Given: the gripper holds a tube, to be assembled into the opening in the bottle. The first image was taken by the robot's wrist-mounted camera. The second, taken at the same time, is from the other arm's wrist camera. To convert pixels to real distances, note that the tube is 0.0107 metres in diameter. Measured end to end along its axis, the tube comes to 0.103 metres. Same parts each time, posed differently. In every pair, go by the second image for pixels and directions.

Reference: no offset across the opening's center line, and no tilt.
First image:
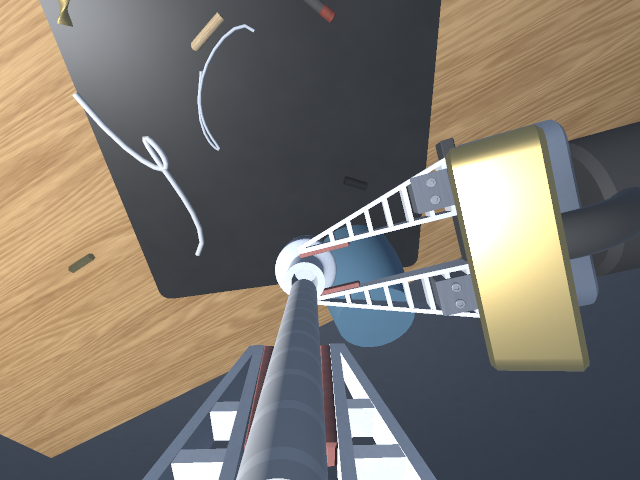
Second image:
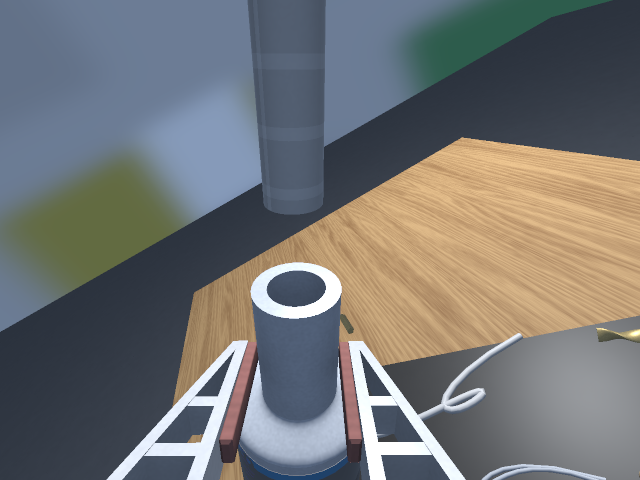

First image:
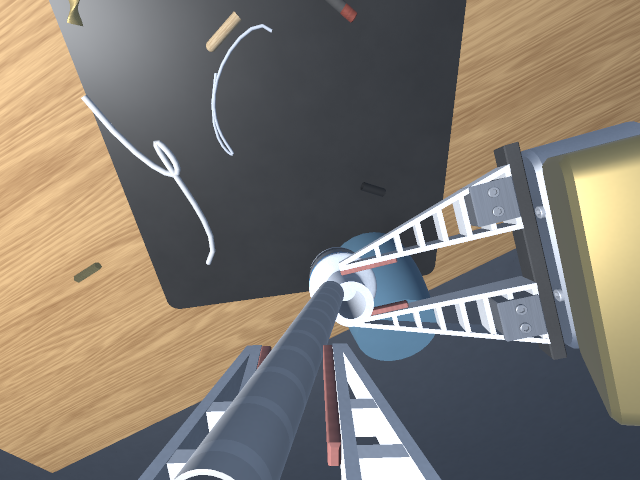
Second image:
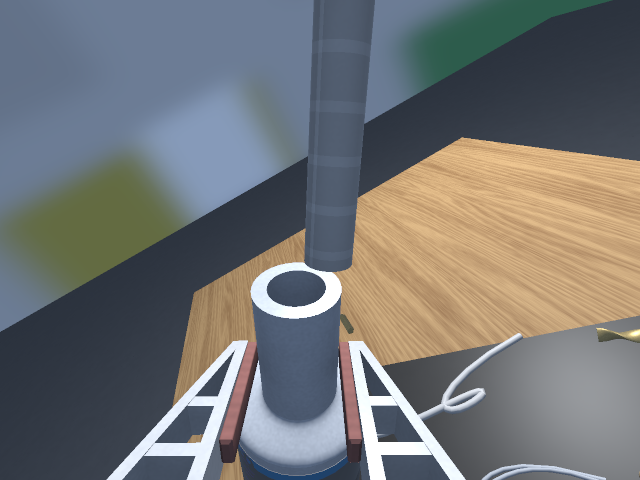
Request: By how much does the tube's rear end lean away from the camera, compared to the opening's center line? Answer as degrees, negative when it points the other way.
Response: 10
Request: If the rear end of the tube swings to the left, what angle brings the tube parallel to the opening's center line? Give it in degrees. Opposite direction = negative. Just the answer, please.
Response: 3
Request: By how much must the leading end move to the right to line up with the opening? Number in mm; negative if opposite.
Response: -6.9
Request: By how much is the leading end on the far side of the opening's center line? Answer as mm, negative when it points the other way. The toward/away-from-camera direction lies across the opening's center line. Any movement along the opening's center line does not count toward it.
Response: 6.8
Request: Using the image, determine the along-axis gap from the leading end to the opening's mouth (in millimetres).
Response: 1.9 mm

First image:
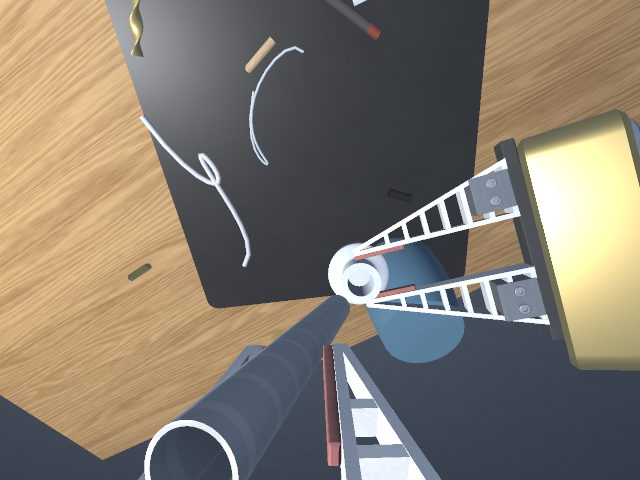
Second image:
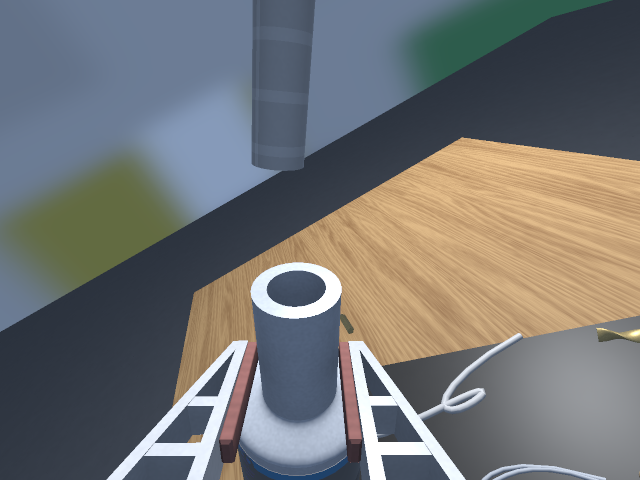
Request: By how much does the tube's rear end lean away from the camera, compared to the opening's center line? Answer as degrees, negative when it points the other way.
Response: 5
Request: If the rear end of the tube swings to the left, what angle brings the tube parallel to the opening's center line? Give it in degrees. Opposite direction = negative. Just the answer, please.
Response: 5
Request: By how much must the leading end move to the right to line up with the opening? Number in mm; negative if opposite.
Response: 2.7
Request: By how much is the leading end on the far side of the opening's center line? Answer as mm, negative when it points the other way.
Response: 12.1
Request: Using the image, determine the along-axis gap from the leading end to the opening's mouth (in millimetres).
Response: 22.6 mm

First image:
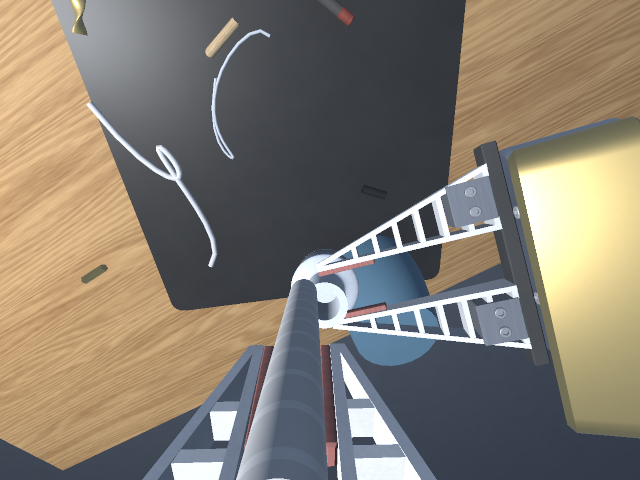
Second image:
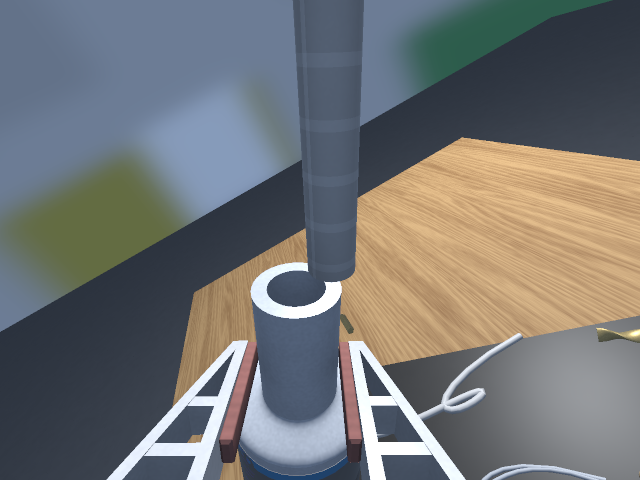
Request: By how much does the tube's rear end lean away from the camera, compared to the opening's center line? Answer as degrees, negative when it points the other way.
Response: -2
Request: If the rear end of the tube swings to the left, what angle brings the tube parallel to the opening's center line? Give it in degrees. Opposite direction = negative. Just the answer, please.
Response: -2
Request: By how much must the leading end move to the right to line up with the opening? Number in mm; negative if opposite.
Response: -7.6
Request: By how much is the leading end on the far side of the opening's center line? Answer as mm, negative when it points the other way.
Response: 6.8
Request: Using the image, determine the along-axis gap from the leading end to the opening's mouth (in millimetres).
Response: 0.4 mm
